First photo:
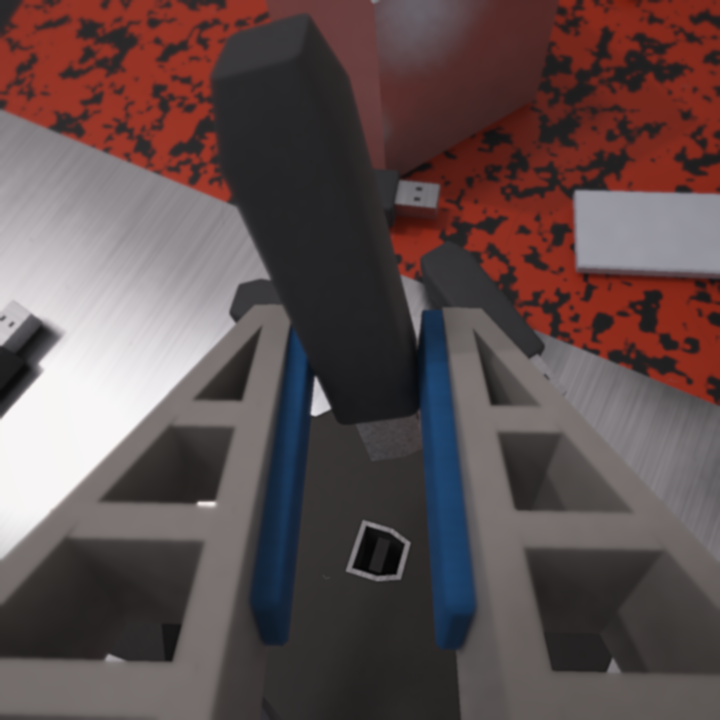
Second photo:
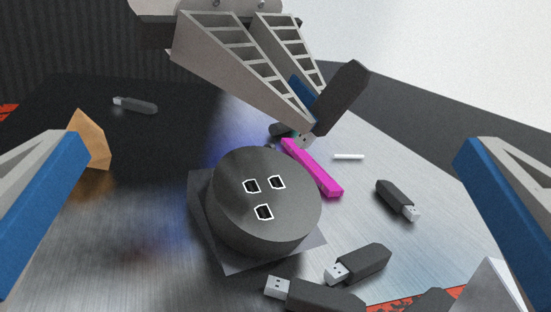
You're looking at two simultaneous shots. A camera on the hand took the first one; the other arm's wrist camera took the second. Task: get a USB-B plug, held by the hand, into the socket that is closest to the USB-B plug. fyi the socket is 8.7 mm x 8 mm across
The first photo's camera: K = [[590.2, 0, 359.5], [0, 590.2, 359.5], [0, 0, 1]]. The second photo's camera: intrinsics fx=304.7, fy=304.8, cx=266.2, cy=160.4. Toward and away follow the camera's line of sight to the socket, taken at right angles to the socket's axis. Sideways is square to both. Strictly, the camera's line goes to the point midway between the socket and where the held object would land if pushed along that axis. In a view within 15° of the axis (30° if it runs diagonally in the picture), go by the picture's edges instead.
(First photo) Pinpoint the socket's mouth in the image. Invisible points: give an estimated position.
(379, 552)
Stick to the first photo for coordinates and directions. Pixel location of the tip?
(398, 434)
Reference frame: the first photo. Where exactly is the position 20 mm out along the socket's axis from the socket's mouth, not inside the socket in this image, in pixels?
(386, 497)
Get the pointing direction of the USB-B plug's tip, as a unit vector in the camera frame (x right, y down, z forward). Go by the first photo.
[0.25, 0.66, 0.71]
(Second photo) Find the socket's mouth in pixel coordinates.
(276, 182)
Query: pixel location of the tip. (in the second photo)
(299, 144)
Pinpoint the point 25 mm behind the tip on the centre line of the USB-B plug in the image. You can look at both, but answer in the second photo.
(327, 109)
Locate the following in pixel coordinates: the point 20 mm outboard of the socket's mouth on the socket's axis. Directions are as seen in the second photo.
(288, 162)
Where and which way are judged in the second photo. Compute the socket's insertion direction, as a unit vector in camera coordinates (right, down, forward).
[-0.34, 0.64, 0.69]
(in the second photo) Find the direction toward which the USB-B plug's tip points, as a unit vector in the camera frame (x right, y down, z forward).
[-0.52, 0.70, 0.49]
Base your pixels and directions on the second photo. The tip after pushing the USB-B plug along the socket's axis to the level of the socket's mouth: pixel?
(275, 183)
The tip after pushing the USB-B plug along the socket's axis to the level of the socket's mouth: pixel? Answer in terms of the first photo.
(383, 549)
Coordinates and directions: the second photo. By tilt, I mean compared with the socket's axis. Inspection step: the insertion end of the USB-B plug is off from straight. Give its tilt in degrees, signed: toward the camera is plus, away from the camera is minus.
14°
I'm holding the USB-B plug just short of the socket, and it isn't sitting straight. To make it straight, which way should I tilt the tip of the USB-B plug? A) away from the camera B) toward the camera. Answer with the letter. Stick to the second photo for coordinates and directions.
A
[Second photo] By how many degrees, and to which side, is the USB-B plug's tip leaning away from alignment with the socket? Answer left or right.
7 degrees, left
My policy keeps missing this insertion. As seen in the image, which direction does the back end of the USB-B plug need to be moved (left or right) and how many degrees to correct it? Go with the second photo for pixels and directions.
Left, 7 degrees
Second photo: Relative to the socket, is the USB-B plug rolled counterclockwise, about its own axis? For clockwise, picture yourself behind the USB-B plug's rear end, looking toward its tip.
Yes
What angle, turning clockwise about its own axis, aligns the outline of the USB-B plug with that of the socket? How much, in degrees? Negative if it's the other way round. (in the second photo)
+16
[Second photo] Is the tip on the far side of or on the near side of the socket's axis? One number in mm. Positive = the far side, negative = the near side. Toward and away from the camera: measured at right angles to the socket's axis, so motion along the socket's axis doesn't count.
-1
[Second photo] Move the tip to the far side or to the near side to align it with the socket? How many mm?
1 mm to the far side
